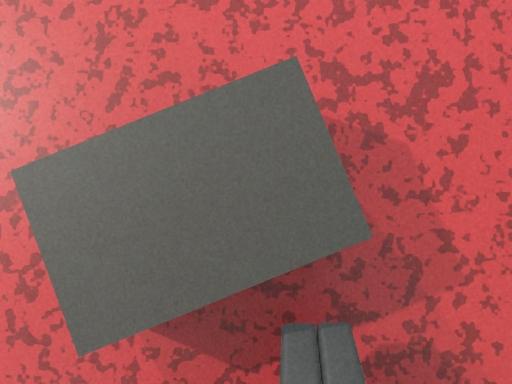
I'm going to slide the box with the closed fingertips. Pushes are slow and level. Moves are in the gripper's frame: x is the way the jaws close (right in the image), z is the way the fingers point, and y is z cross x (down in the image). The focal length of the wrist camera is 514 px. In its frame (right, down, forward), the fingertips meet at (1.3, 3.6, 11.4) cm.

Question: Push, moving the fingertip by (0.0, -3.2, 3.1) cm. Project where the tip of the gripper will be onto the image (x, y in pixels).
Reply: (307, 156)

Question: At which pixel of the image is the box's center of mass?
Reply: (201, 208)

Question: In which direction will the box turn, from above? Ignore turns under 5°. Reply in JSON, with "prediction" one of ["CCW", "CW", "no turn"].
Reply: {"prediction": "CCW"}

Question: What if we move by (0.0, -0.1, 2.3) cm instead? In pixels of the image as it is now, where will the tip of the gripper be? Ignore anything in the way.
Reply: (306, 274)
